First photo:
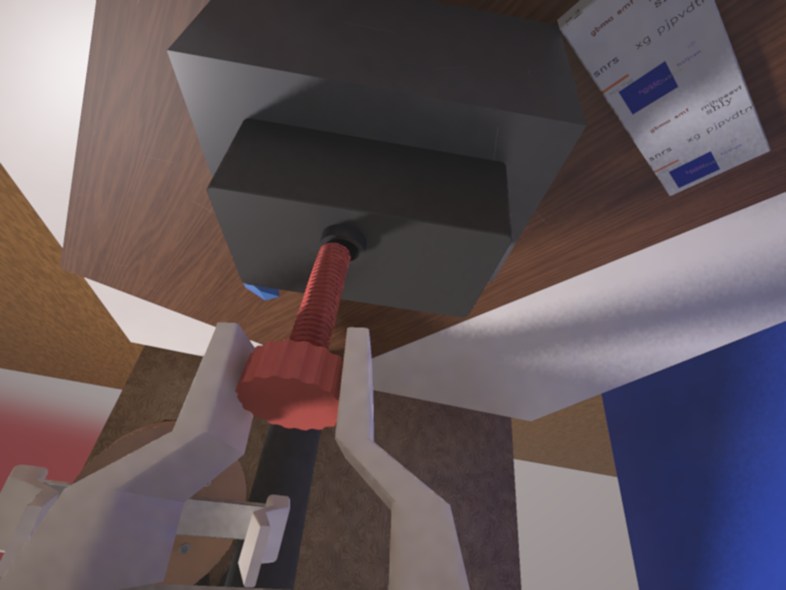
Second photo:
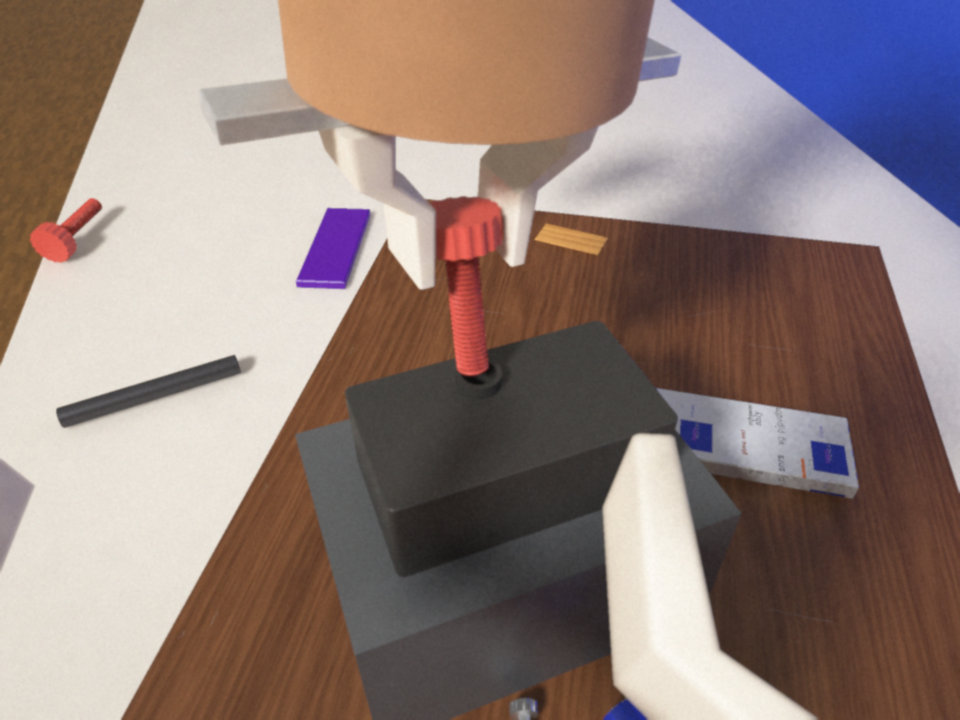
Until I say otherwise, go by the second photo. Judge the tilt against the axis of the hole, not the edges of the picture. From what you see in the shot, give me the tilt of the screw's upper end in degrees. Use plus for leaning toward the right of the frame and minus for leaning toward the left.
-4°
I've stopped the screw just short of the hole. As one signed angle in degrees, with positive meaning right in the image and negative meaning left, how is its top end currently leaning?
-4°
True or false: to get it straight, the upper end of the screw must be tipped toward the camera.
True
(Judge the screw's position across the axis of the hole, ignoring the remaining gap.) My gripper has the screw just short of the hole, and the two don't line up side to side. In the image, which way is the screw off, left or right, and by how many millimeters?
Left, 2 mm
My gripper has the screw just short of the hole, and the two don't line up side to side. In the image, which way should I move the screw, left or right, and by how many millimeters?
Right, 2 mm
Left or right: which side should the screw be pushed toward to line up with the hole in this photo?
right
